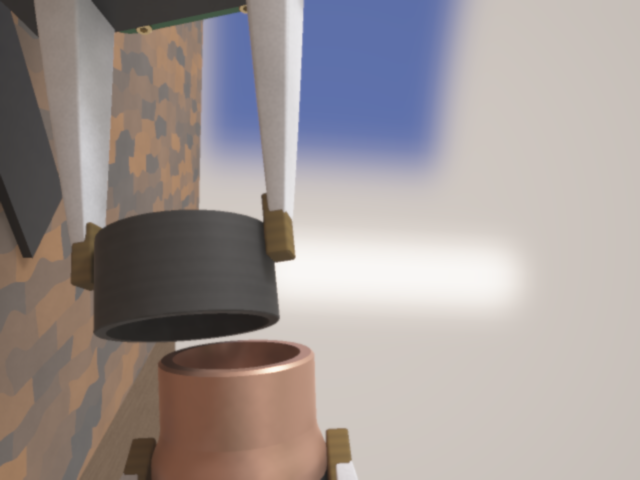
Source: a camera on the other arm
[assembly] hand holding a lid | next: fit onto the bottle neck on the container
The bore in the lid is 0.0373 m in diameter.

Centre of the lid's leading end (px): (190, 328)
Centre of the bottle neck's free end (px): (237, 353)
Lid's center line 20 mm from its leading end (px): (187, 247)
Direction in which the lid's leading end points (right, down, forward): [0.11, 0.95, -0.29]
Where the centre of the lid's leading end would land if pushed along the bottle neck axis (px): (191, 356)
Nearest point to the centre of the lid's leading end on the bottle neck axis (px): (236, 326)
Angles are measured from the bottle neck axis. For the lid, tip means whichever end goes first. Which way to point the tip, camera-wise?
Away from the camera.
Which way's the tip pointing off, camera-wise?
Toward the camera.
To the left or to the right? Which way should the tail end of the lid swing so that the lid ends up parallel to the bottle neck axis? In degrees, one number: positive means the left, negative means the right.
-1
